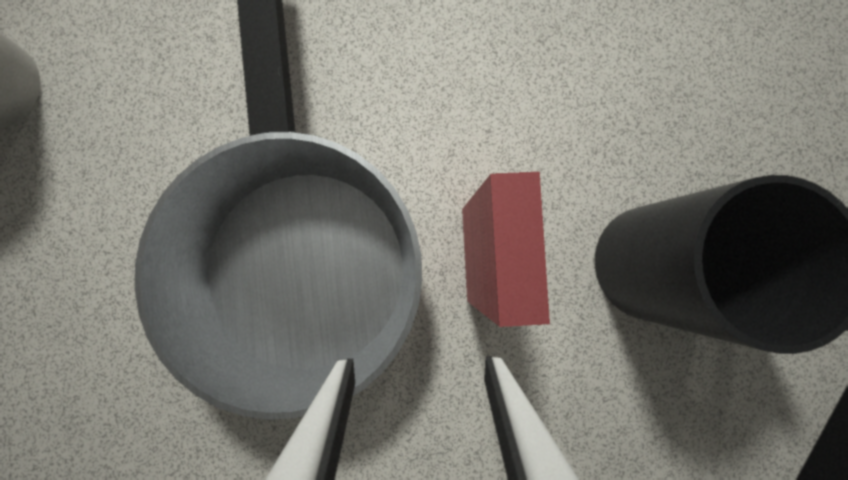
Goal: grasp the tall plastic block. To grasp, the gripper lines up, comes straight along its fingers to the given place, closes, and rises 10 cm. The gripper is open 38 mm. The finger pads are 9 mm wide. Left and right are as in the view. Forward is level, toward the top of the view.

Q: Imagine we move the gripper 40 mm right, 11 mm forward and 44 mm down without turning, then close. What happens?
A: It's held firmly, and lifts cleanly.

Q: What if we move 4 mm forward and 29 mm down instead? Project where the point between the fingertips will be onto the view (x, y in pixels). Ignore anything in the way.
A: (419, 334)

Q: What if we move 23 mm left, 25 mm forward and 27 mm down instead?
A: (357, 277)

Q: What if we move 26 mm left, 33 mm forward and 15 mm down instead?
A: (342, 256)

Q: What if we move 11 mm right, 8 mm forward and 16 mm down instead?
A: (451, 330)

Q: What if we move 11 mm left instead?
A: (382, 369)

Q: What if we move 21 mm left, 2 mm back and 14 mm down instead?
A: (354, 364)

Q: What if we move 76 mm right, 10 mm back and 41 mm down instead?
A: (607, 365)

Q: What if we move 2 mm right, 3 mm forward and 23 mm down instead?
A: (425, 342)
